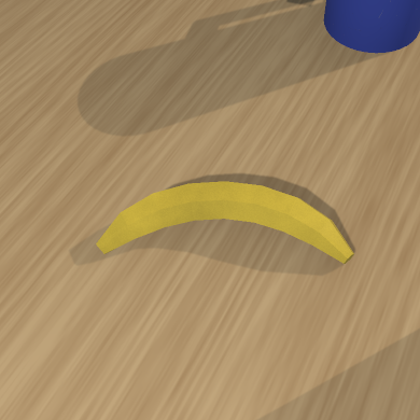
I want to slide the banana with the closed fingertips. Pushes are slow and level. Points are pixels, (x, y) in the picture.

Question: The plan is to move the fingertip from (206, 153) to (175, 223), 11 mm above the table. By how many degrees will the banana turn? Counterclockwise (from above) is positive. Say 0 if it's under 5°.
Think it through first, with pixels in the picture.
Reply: In the picture, it goes mostly down.
The center of mass is at (225, 211).
The push's line passes left of the center of mass.
Pushing down, left of the center of mass, turns it counterclockwise.
Answer: 29
